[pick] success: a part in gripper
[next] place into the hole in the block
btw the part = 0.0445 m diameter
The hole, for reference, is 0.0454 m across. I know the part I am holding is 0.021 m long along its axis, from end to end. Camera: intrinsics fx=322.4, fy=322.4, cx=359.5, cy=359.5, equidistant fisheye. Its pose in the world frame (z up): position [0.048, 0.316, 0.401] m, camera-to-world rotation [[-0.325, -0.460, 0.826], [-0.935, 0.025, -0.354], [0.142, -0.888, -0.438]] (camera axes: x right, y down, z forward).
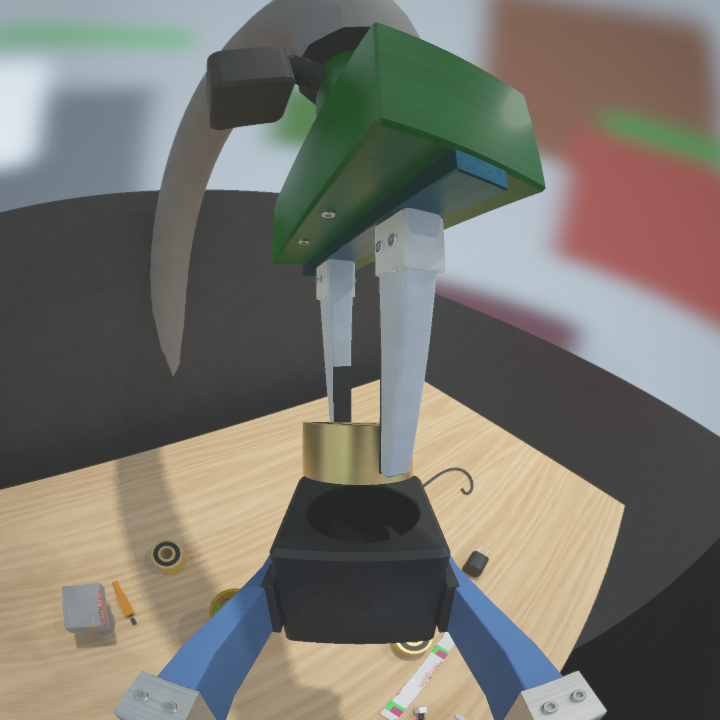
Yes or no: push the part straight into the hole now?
No. Swing the part's back end 14° toward the viewer, pivoting on its leading end. Shift the part 2.2 mm to the right and 5.1 mm toward the viewer. Then push it straight in.
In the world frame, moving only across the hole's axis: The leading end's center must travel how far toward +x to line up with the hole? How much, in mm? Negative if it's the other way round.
-5.1
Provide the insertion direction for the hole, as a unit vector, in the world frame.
[-0.40, 0.00, -0.92]
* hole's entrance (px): [363, 509]
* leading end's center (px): [357, 473]
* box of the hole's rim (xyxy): [306, 485, 419, 541]
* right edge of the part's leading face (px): [412, 473]
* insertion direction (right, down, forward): [0.00, 1.00, 0.07]
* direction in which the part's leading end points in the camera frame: [-0.01, 0.99, -0.17]
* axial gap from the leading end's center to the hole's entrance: 14.4 mm
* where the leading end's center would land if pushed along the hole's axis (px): [357, 503]
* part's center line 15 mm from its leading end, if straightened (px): [357, 438]
